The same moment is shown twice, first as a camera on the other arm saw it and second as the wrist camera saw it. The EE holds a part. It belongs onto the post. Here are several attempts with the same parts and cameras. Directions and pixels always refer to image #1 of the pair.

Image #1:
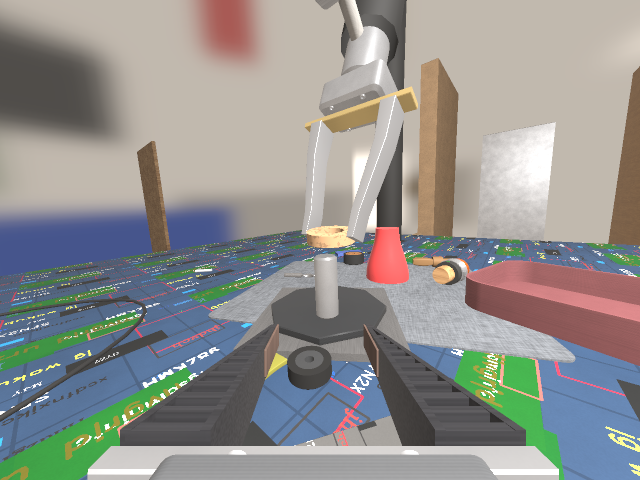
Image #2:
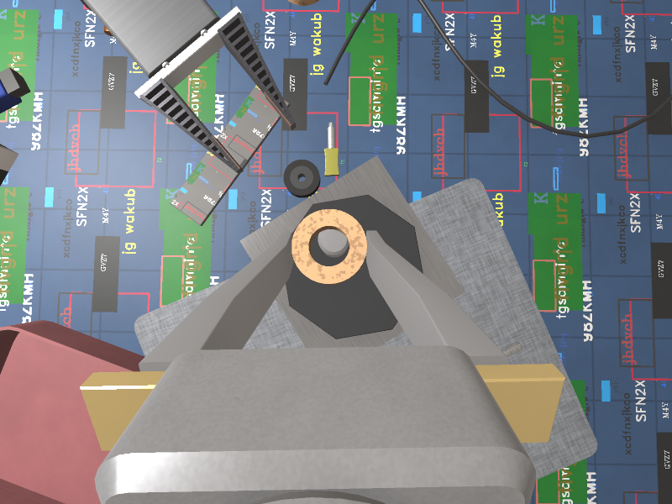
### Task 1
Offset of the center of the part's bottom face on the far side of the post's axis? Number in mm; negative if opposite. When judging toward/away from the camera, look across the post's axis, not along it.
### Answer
4.1
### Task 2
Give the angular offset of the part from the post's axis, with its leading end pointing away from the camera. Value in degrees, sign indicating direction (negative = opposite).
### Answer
6.0
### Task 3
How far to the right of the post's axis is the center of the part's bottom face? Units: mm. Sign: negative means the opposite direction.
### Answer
5.9
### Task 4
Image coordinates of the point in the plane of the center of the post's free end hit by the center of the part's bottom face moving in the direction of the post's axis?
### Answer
(331, 254)
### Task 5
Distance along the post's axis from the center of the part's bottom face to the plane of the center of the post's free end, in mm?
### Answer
12.3 mm

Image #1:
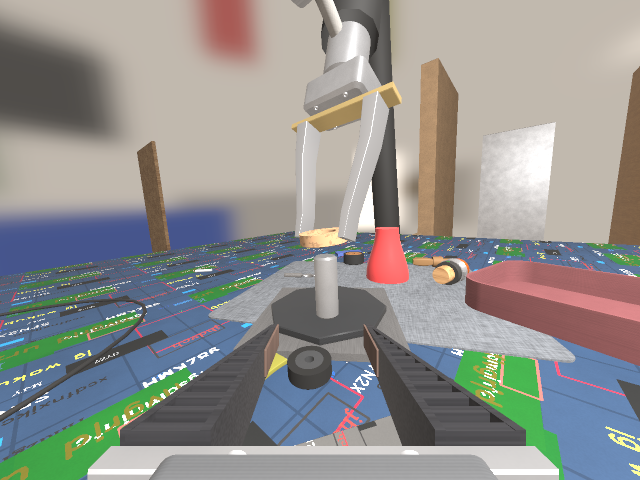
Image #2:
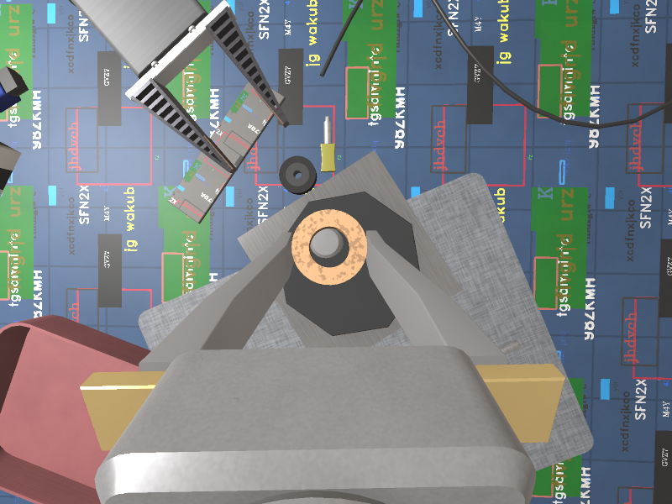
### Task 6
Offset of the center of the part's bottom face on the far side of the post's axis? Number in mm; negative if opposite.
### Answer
5.2
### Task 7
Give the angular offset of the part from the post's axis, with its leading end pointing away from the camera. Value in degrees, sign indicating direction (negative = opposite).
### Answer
1.4
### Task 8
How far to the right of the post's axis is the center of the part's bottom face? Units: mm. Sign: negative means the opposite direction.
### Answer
-0.3
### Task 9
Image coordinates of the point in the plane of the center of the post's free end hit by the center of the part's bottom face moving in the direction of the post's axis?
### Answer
(324, 254)
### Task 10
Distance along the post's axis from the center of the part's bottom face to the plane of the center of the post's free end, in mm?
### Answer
11.5 mm

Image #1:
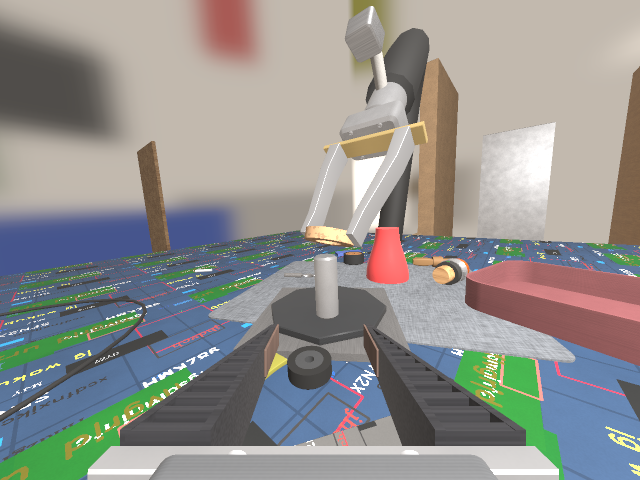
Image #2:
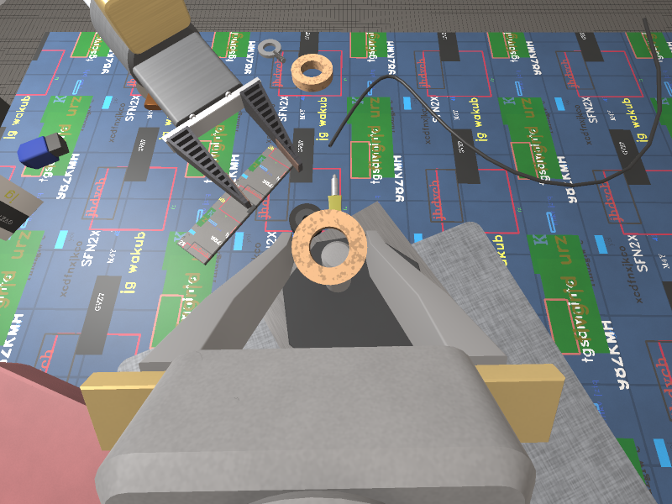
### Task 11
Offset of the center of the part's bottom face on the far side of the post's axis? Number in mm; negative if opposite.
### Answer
-2.8
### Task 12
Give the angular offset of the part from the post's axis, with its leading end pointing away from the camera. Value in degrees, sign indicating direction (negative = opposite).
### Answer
-15.2
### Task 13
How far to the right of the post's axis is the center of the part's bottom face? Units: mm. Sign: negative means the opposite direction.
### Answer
3.7
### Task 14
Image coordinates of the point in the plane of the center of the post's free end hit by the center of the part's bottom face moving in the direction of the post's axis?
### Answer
(329, 256)
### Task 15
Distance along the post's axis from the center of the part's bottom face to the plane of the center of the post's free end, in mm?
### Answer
12.3 mm

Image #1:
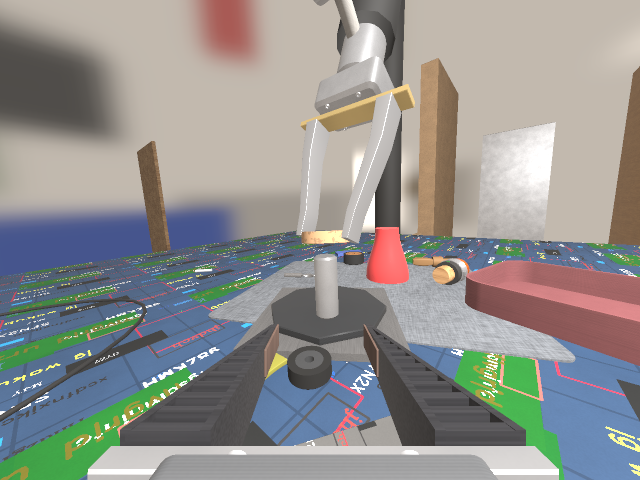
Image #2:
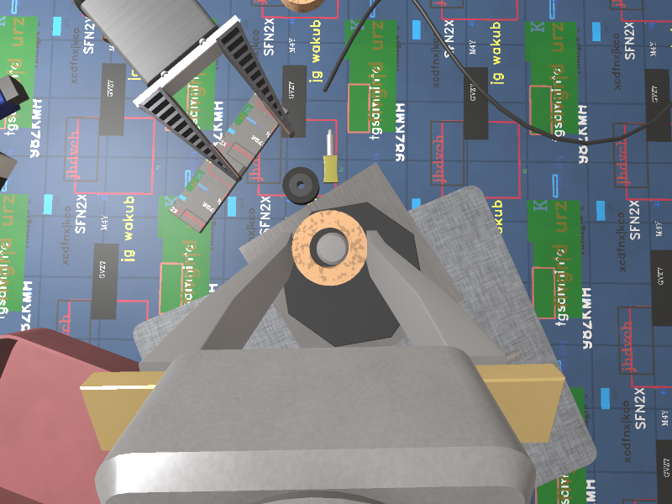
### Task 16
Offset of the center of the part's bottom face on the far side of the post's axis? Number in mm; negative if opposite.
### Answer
-1.2
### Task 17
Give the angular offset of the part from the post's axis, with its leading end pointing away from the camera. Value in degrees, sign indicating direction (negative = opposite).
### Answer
-7.2
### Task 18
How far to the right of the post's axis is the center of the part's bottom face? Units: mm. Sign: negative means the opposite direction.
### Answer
1.6
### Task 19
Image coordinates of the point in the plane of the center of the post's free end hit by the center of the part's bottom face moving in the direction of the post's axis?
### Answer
(326, 255)
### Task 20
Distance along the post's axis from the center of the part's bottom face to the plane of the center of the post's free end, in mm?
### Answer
12.2 mm

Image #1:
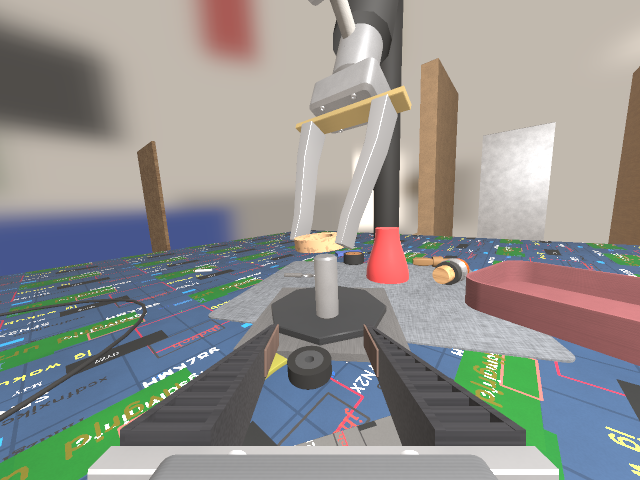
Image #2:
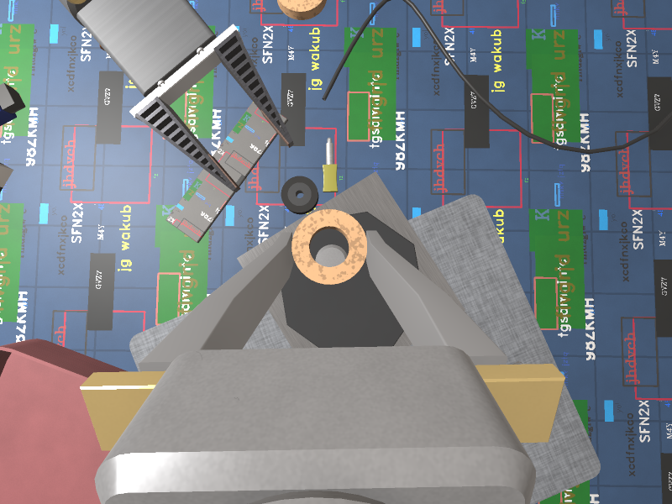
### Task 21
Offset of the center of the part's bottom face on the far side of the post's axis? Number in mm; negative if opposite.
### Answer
-6.6
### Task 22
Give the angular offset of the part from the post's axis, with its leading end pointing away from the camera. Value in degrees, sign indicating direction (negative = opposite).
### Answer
0.4
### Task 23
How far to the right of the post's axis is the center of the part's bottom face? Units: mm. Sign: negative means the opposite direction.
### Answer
-3.7
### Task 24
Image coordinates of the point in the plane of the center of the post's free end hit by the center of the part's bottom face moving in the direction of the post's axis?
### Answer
(321, 257)
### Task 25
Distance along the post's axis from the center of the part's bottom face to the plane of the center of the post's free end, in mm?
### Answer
9.0 mm
